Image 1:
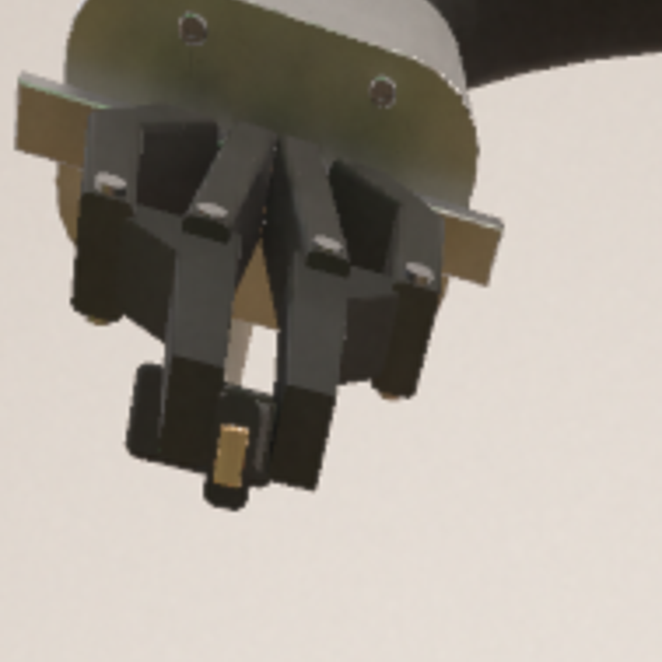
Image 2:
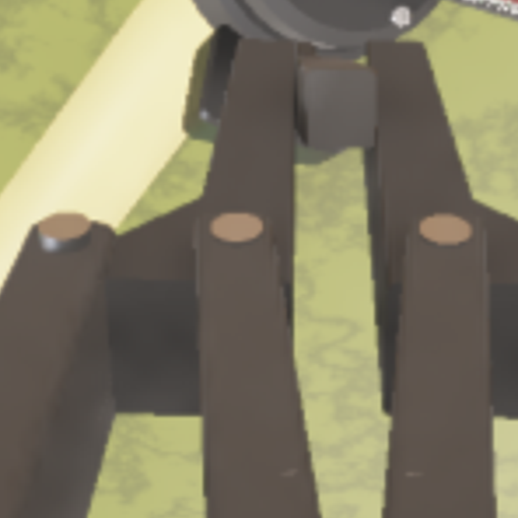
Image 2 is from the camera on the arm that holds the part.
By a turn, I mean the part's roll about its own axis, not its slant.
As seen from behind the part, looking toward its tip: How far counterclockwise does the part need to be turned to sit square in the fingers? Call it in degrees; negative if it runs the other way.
0.0
